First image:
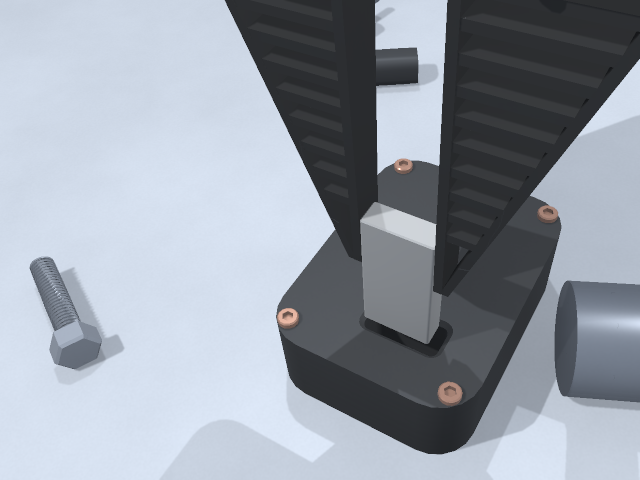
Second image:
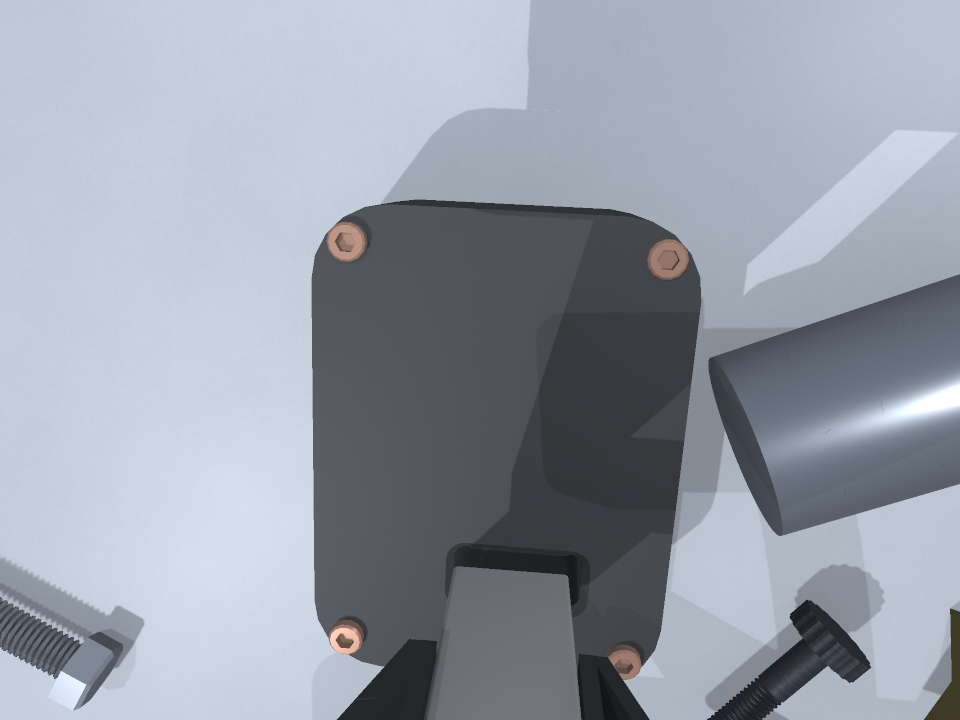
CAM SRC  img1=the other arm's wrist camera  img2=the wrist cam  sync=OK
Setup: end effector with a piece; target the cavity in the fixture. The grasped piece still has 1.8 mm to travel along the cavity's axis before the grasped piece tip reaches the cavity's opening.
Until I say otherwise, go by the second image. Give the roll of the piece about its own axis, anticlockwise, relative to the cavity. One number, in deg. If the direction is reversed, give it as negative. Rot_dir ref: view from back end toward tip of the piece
0
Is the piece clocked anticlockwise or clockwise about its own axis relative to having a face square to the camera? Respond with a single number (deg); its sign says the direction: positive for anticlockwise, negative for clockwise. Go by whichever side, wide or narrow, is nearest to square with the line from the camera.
-1
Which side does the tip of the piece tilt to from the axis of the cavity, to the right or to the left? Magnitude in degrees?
1° left
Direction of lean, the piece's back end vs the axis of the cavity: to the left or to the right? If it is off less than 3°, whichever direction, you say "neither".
neither
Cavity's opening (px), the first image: (405, 325)
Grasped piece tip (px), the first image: (401, 321)
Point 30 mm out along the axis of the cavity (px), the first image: (406, 247)
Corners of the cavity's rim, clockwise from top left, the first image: (378, 297), (450, 328), (434, 356), (361, 323)
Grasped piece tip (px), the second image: (509, 588)
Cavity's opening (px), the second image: (516, 580)
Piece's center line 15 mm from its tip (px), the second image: (506, 650)
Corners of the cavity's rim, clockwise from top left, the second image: (454, 548), (583, 559), (578, 612), (451, 601)
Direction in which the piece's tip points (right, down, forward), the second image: [0.07, -0.23, 0.97]
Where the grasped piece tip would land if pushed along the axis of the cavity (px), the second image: (510, 582)
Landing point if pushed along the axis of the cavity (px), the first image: (401, 325)
